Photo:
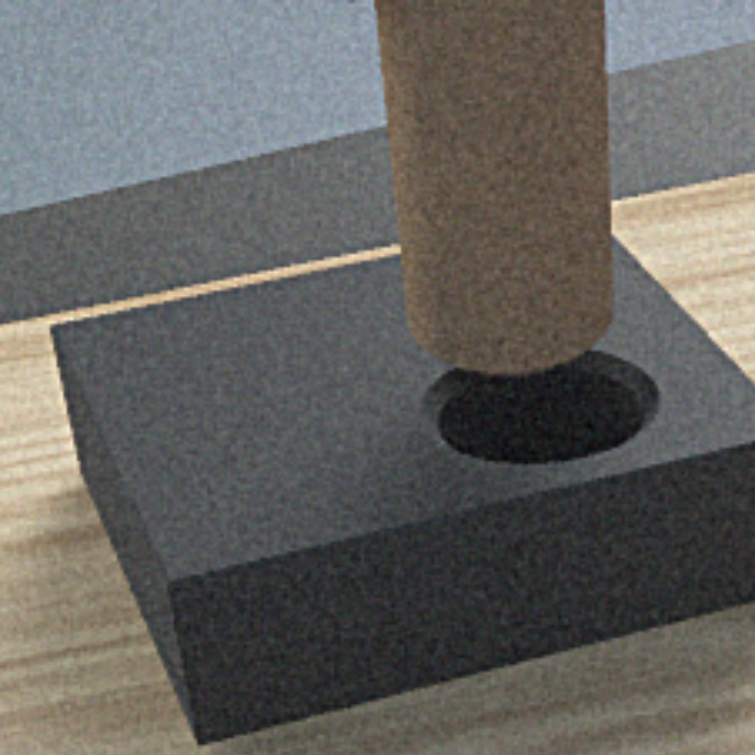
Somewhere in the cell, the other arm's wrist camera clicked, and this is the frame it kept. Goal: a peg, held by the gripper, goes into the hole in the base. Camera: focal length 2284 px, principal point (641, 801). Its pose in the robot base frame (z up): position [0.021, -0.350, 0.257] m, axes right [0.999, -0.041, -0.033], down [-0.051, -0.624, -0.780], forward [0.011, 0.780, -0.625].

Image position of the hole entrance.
(540, 402)

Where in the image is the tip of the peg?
(511, 325)

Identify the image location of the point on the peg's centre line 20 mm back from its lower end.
(502, 183)

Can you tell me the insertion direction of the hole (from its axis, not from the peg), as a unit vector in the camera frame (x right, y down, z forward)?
[0.03, 0.78, 0.63]

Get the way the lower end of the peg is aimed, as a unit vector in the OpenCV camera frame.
[0.02, 0.69, 0.72]

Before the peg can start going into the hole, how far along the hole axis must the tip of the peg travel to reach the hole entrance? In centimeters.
0.77 cm

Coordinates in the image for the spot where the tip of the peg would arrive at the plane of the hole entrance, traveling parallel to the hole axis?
(515, 380)

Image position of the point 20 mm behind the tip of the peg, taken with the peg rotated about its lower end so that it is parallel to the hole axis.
(500, 172)

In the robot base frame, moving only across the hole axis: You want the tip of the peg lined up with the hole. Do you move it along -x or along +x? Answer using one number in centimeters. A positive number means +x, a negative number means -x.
0.31

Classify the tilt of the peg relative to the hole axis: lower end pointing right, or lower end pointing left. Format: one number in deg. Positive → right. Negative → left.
0

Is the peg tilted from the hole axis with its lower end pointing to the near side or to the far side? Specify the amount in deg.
7° to the far side

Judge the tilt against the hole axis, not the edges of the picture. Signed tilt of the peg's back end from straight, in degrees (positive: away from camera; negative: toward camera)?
-7°

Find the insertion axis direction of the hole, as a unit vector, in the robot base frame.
[0.00, 0.00, -1.00]

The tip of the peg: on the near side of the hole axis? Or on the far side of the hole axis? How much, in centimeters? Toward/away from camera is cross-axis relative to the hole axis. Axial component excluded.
0.63 cm to the far side

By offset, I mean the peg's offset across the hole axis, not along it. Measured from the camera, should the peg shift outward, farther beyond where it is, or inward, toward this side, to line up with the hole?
Inward

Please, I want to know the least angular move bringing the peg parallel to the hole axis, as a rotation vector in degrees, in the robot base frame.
[-7, -1, 0]

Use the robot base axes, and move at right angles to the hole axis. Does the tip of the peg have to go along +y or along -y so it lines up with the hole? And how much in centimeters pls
0.62 cm -y

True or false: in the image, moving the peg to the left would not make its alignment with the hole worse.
False

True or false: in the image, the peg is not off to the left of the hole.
False

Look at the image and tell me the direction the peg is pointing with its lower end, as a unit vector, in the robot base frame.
[-0.01, 0.13, -0.99]

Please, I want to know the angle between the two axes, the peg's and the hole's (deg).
7
